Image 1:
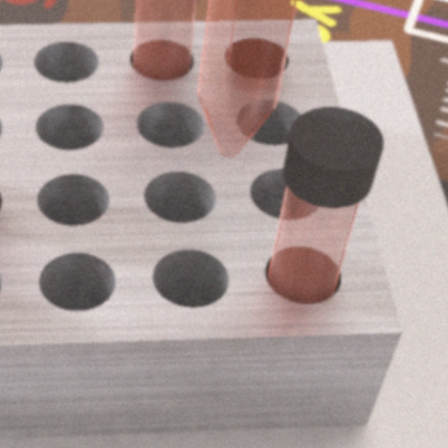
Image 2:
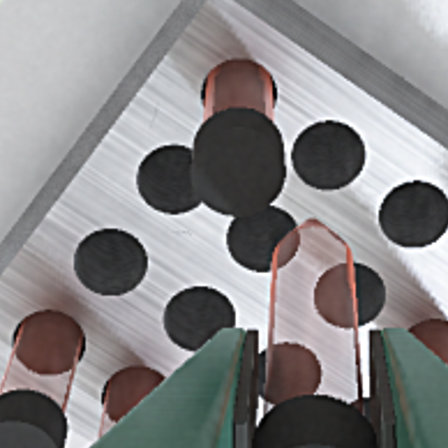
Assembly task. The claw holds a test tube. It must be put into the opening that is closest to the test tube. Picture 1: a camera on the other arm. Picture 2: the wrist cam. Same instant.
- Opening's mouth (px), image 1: (190, 278)
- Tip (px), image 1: (228, 151)
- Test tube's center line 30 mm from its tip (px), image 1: (249, 19)
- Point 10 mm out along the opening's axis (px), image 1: (194, 247)
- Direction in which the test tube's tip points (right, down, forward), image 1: [-0.04, 0.65, 0.76]
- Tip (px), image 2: (312, 226)
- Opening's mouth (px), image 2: (328, 155)
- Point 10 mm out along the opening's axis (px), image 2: (331, 174)
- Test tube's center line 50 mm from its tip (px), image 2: (313, 393)
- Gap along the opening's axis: 34.6 mm
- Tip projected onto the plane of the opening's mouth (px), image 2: (303, 153)
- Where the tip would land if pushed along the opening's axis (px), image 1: (211, 267)
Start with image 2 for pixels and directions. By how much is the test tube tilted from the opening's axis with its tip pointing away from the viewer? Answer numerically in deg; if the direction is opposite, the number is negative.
-1
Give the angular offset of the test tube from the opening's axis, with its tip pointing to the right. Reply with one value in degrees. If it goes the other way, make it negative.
3
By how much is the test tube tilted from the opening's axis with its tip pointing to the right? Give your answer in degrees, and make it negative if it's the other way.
3
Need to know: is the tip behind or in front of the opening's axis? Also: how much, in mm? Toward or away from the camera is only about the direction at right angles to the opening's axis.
In front, 1.5 mm
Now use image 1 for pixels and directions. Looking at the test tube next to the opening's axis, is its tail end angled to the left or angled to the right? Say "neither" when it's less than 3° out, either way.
neither
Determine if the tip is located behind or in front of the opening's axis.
Behind
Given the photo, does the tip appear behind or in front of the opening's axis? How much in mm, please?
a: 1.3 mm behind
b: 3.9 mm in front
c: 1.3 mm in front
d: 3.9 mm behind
d
